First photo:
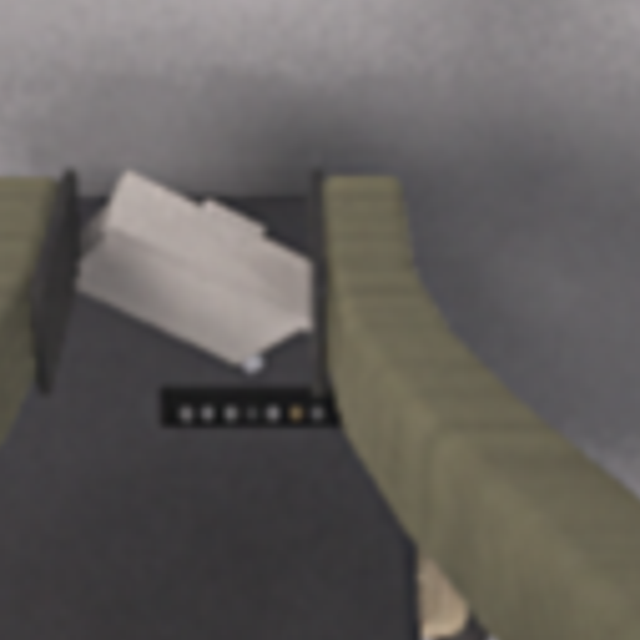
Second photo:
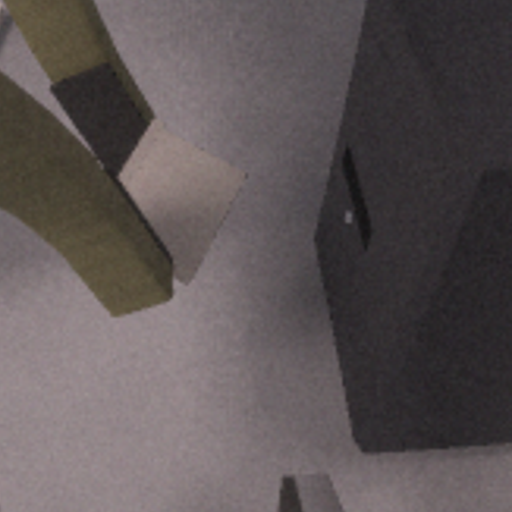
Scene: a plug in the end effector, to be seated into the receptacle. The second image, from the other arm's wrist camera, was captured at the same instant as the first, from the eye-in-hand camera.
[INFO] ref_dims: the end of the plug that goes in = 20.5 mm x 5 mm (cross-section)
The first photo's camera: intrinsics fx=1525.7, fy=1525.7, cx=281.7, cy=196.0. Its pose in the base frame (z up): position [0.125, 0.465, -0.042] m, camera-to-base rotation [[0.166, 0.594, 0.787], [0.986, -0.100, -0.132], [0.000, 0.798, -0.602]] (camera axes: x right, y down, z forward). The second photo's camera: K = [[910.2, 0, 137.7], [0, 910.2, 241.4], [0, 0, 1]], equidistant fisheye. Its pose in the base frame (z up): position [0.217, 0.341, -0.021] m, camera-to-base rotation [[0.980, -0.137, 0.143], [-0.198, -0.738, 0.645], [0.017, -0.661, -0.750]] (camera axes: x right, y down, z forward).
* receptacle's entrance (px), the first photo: (251, 405)
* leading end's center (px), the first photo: (157, 301)
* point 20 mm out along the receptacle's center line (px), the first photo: (248, 310)
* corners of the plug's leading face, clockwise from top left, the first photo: (74, 236), (253, 322), (239, 365), (56, 279)
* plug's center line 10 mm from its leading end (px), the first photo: (195, 273)
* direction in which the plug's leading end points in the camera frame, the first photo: [-0.42, 0.32, 0.85]
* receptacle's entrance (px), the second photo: (356, 194)
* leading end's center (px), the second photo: (219, 229)
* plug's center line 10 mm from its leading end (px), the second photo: (162, 198)
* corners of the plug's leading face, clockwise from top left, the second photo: (248, 172), (194, 275), (187, 287), (240, 187)
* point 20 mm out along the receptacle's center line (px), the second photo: (239, 195)
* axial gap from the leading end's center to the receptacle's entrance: 24.4 mm
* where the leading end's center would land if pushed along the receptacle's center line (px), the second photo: (369, 227)
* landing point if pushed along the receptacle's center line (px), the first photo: (171, 419)
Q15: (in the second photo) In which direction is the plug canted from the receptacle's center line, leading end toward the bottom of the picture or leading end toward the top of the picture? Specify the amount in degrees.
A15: 28.8° down
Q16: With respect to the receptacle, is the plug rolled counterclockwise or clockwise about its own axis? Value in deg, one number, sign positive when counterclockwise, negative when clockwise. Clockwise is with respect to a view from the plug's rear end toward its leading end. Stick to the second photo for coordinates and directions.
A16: -14.7
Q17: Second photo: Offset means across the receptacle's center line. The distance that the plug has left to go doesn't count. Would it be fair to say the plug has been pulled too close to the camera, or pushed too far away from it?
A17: pulled
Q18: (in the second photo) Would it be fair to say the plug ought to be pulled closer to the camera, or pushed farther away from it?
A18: pushed
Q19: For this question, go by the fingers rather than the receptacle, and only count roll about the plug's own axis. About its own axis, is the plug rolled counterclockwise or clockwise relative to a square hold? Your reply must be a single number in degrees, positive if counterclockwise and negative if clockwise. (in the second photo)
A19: -18.3
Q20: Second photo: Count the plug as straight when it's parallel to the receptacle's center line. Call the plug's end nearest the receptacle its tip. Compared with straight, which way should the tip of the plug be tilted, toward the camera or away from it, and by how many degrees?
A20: Away from the camera, 7.0°
